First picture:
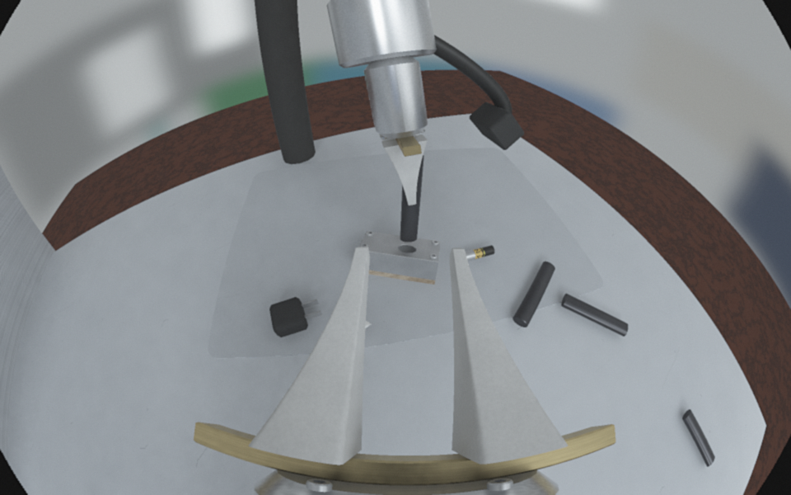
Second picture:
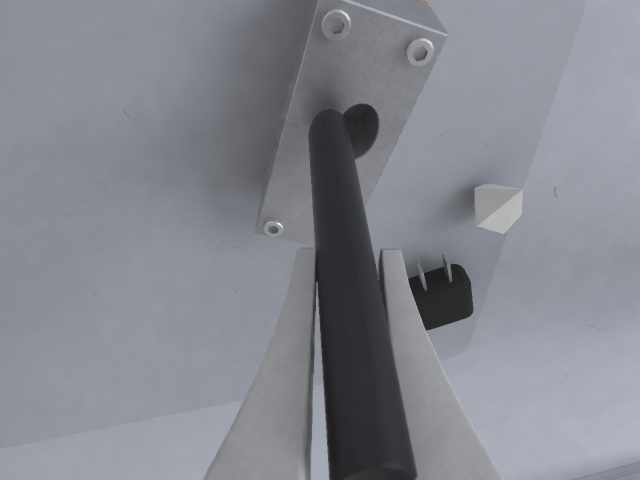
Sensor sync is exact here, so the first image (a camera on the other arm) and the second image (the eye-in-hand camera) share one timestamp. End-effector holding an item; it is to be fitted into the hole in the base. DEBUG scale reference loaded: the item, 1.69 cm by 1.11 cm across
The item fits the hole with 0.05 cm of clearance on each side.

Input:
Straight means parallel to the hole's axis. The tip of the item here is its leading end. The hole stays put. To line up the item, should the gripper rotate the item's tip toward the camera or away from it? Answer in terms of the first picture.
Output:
Rotate the tip 3° toward the camera.

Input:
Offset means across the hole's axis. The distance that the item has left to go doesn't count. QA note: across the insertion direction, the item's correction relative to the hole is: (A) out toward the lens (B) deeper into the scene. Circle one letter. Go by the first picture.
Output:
A

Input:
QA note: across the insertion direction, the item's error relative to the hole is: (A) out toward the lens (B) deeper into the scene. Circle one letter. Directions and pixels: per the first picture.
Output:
B

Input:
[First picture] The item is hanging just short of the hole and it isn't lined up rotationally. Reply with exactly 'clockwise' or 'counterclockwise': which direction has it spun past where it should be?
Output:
counterclockwise

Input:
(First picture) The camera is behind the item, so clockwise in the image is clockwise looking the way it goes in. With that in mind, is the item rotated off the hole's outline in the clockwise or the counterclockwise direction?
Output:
It's rotated off in the counterclockwise direction.
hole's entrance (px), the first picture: x=407, y=248
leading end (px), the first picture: x=408, y=238
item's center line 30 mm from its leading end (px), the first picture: x=410, y=213
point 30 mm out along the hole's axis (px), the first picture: x=408, y=222
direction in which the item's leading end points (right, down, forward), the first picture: [-0.02, 0.77, 0.64]
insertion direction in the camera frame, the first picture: [-0.02, 0.80, 0.60]
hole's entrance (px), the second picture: x=355, y=133
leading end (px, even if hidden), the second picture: x=328, y=137
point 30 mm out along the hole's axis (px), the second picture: x=363, y=197
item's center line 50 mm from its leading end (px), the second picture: x=346, y=275
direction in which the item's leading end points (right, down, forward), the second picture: [-0.05, -0.69, 0.72]
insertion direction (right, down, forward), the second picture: [0.00, -0.68, 0.73]
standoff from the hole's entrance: 0.0058 m
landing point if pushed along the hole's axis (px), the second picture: x=328, y=126
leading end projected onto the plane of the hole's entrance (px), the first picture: x=408, y=243

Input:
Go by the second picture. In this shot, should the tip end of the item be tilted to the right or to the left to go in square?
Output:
It should be tilted to the right.

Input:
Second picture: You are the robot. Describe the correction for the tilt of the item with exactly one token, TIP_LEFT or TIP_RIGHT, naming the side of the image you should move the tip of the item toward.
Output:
TIP_RIGHT
